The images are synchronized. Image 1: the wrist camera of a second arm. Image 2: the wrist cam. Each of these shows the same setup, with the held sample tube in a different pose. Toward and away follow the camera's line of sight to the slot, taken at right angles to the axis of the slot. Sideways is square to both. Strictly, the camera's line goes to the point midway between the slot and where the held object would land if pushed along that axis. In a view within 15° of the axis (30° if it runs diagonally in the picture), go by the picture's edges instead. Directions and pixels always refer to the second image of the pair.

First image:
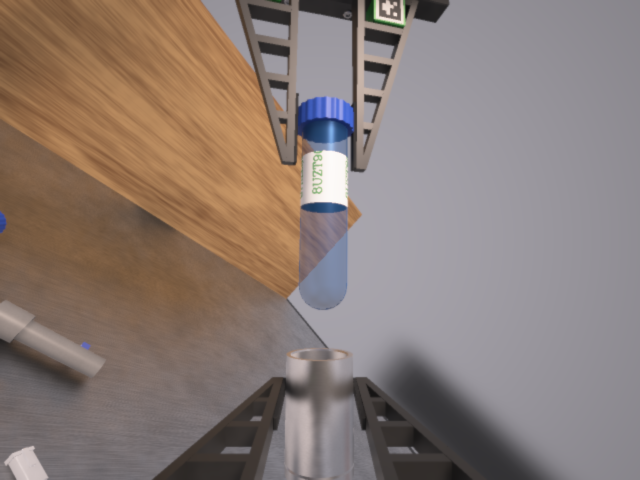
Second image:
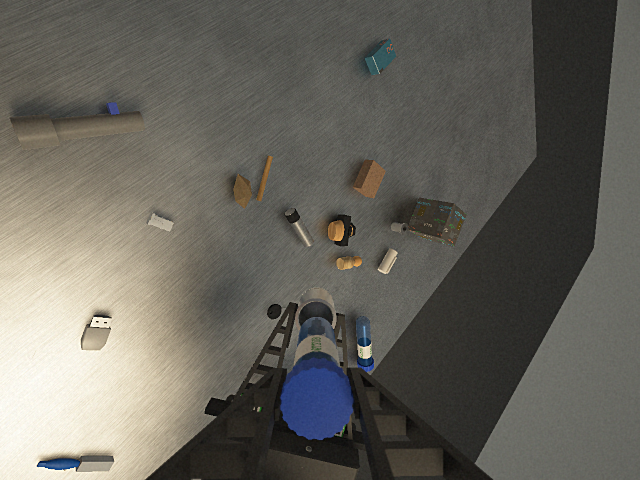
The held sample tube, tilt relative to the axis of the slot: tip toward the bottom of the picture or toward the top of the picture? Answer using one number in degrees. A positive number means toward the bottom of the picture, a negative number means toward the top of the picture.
0
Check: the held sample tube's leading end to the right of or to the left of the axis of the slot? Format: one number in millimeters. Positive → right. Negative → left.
0.7
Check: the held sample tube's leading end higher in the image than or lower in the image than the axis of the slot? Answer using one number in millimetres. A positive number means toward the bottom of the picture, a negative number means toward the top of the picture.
2.2
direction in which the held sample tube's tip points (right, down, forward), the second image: [-0.01, -0.02, 1.00]

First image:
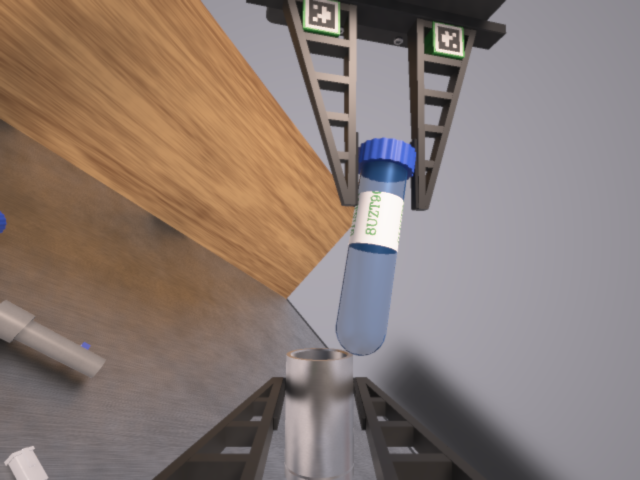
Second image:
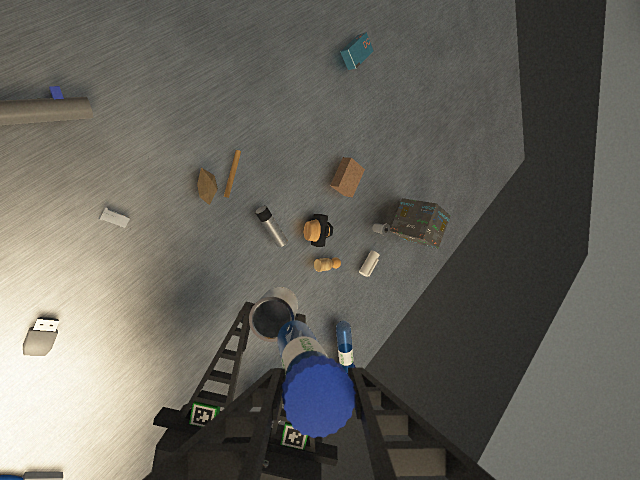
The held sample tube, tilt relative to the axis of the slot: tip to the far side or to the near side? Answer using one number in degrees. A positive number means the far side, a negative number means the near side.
4
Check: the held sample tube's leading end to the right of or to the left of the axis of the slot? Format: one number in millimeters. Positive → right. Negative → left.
16.3
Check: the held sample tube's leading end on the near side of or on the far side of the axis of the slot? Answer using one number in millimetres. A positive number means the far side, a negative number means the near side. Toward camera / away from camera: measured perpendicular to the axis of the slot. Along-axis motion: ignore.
3.5
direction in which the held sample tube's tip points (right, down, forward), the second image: [-0.19, 0.01, 0.98]
